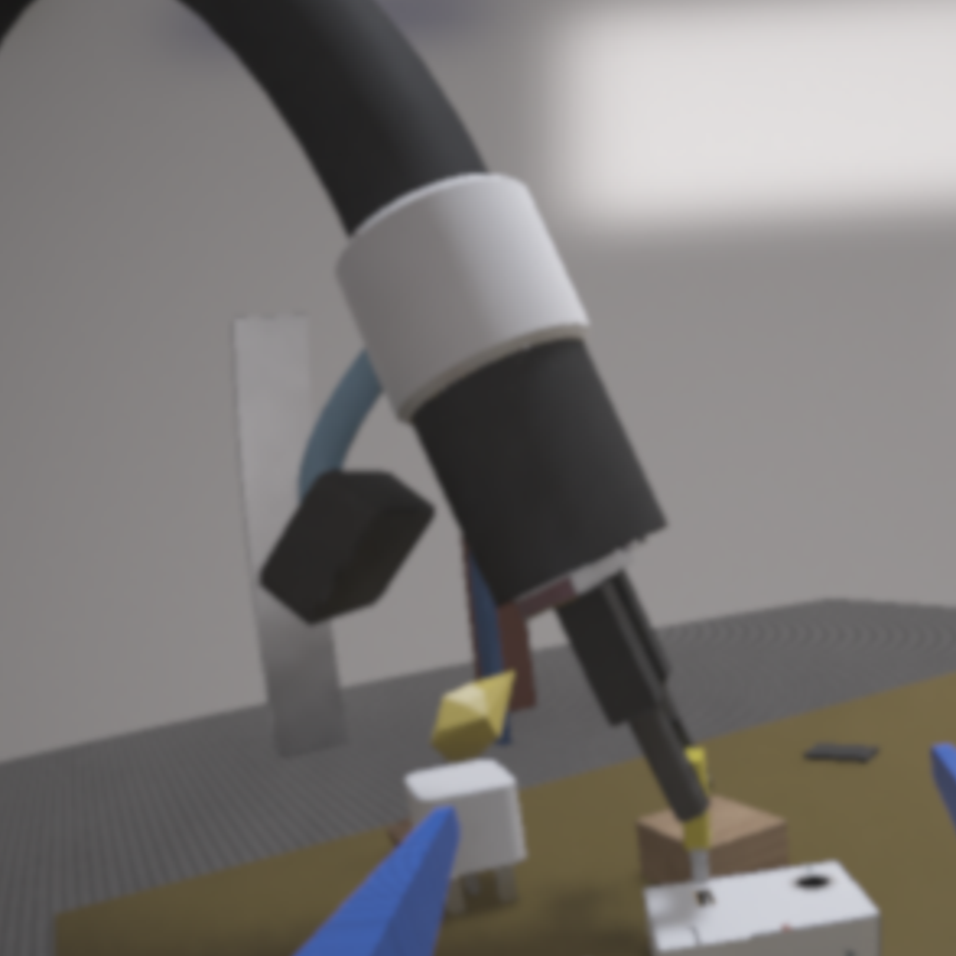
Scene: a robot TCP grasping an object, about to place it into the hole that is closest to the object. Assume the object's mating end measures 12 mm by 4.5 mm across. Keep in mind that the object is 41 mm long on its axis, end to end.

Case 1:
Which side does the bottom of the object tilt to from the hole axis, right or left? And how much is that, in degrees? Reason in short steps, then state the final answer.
Bottom at (701, 877)
30 mm back along its center line: (693, 789)
If it were straight, that would be at (693, 789)
The difference has a component of 0.0 px left
At about 3.18 px/mm, that's 0.0 / 3.18 = 0.0 mm
Its top leans asin(0.0 / 30) = 0° that way
So: 0°

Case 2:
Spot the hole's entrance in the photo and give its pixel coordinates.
(704, 897)

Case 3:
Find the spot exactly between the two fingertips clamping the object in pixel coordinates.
(696, 802)

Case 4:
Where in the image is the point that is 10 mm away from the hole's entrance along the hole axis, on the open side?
(702, 869)

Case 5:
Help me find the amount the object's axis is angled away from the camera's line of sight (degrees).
67

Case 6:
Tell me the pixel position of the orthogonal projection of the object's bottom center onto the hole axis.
(702, 875)

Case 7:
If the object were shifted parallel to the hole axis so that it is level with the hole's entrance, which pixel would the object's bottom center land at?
(703, 899)
